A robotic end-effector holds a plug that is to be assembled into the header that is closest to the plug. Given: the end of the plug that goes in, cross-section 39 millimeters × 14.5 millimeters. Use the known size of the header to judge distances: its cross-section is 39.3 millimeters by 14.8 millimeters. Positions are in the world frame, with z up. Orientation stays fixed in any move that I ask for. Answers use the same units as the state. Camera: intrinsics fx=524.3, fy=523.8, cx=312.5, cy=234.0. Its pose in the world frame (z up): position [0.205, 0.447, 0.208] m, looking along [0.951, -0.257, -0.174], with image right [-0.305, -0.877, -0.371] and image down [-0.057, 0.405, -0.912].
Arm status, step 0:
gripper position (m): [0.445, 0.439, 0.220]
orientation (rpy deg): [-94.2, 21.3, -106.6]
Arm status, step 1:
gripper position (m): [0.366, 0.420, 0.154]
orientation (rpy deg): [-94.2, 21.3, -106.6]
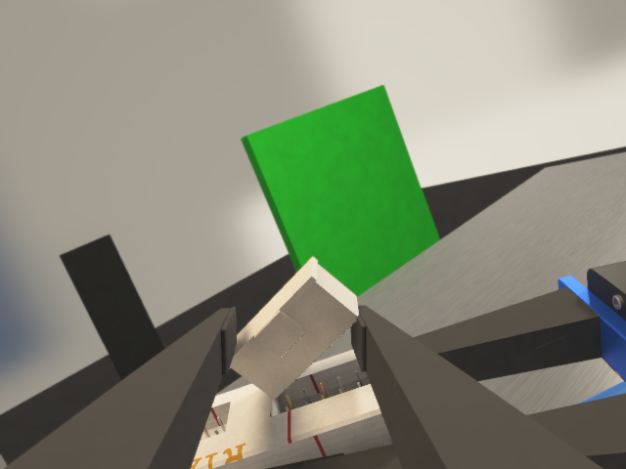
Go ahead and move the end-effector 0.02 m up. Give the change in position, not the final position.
[0.000, 0.000, 0.020]
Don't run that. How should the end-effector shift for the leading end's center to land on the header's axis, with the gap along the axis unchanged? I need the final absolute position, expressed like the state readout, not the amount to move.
[0.362, 0.422, 0.153]
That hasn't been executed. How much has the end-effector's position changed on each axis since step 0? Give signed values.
[-0.079, -0.019, -0.066]
